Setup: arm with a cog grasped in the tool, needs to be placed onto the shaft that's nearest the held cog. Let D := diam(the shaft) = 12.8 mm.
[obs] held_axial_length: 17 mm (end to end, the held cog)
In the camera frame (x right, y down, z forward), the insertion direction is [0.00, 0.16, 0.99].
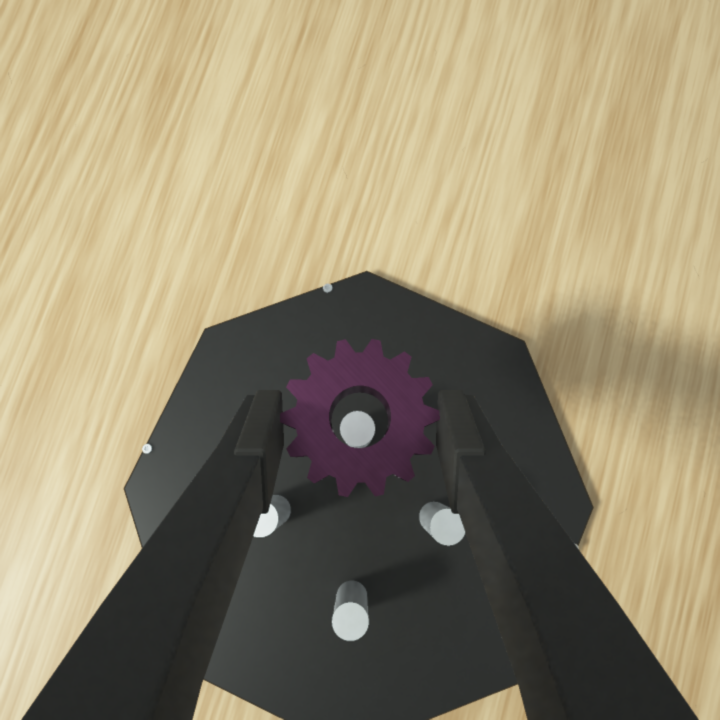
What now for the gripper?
It's lined up and straight, so push it straight on.
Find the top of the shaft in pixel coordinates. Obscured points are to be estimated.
(357, 428)
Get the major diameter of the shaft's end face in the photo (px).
35
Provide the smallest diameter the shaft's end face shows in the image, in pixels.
34
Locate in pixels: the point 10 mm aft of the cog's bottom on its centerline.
(359, 418)
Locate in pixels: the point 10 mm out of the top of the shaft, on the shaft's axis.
(357, 427)
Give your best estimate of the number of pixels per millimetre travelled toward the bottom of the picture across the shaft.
2.7
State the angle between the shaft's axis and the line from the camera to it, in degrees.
3.0
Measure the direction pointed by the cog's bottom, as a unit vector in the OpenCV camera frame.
[0.00, 0.15, 0.99]
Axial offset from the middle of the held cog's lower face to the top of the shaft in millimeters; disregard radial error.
Unclear from nearly end-on: probably 50 to 75 mm. A side view would help.
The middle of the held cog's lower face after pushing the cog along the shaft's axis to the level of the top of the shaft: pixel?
(359, 431)
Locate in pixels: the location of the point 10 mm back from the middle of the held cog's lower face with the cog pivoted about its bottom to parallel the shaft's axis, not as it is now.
(359, 418)
